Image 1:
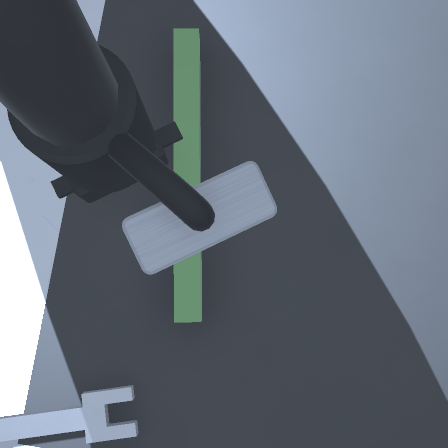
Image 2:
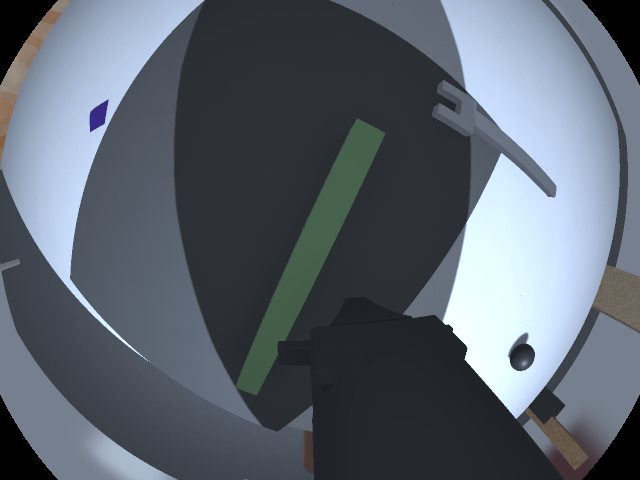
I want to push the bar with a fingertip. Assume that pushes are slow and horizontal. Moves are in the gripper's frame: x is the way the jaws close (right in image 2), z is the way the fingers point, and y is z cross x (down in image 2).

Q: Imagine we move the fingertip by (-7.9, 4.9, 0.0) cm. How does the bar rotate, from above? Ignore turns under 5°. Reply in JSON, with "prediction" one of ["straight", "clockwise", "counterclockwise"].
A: {"prediction": "clockwise"}

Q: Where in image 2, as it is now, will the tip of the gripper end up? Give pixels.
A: (250, 361)

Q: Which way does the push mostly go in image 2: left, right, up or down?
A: left

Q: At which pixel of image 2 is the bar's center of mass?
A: (295, 282)
